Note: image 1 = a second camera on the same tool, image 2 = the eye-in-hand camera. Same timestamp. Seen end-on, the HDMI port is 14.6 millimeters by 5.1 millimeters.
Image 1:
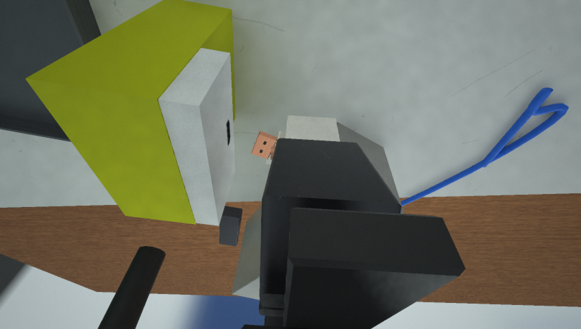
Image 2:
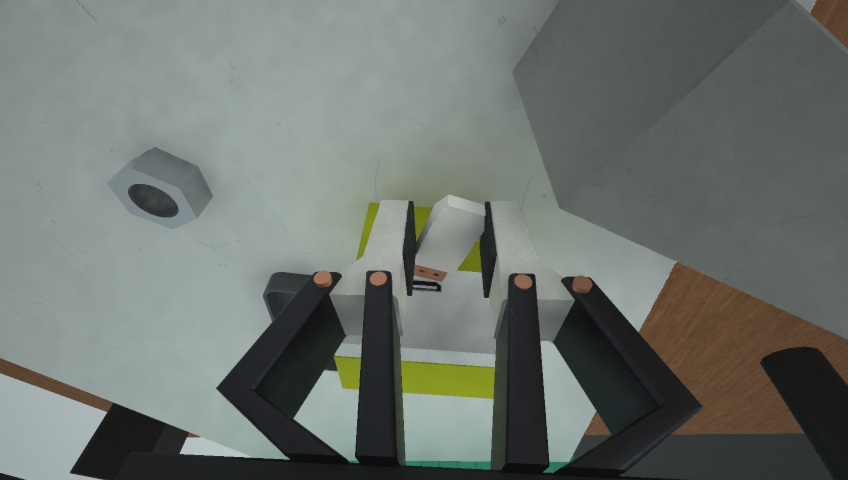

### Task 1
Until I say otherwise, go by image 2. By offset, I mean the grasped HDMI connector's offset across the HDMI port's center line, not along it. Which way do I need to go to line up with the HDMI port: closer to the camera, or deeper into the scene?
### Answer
Deeper into the scene.

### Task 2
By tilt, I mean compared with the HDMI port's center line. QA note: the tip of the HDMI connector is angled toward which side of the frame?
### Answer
Left

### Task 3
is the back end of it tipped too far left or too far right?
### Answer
right

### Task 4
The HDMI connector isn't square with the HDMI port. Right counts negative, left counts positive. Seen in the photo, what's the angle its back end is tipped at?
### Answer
-14°
